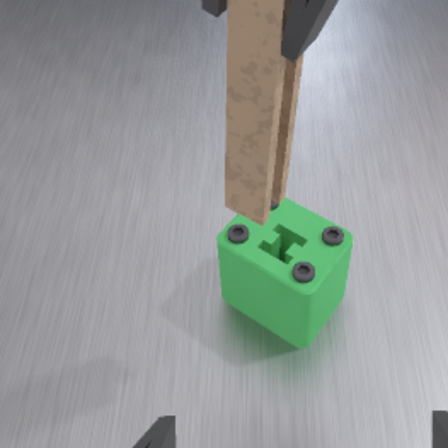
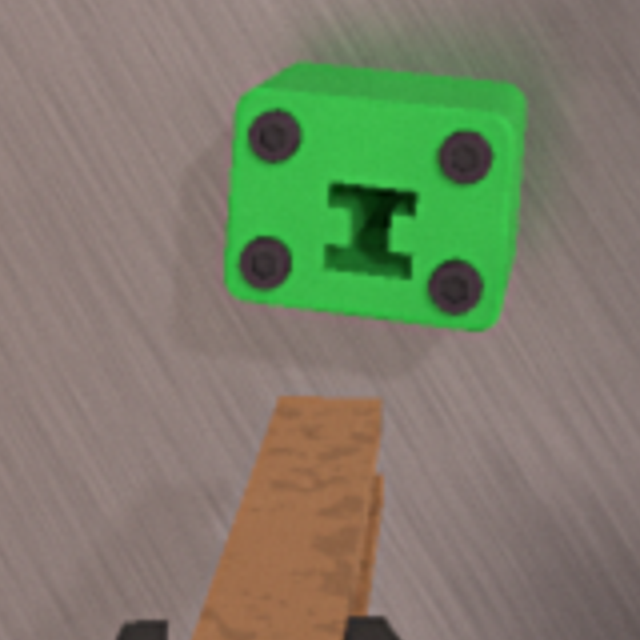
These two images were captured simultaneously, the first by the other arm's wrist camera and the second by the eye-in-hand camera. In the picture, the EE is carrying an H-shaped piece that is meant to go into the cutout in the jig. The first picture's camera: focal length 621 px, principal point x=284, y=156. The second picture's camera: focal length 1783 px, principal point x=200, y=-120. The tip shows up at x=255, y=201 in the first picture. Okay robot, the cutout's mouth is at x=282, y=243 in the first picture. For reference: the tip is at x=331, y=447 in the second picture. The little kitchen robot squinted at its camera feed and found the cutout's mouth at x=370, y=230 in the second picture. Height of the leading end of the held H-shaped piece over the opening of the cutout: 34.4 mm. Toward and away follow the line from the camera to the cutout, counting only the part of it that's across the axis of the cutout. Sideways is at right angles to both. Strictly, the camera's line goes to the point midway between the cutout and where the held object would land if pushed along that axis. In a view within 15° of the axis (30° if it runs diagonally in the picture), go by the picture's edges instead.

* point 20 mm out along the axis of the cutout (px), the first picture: x=284, y=198
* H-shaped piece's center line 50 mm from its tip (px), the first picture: x=268, y=29
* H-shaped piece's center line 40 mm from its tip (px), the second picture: x=291, y=612
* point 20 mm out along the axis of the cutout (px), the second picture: x=345, y=266
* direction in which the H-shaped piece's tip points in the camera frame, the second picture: [0.15, -0.02, 0.99]
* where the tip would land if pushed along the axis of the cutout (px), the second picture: x=375, y=358
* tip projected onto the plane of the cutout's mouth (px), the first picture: x=256, y=282

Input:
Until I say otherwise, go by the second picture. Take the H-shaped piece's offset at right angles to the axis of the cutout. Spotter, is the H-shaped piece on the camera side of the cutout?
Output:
No

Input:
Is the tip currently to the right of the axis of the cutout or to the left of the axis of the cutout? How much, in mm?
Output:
right, 8.1 mm

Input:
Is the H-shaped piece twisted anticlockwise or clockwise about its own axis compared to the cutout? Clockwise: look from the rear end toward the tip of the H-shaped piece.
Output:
anticlockwise

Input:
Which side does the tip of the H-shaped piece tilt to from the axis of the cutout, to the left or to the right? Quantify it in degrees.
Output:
left, 4 degrees

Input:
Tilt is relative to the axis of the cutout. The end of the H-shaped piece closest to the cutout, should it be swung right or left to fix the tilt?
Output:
It should be swung right.
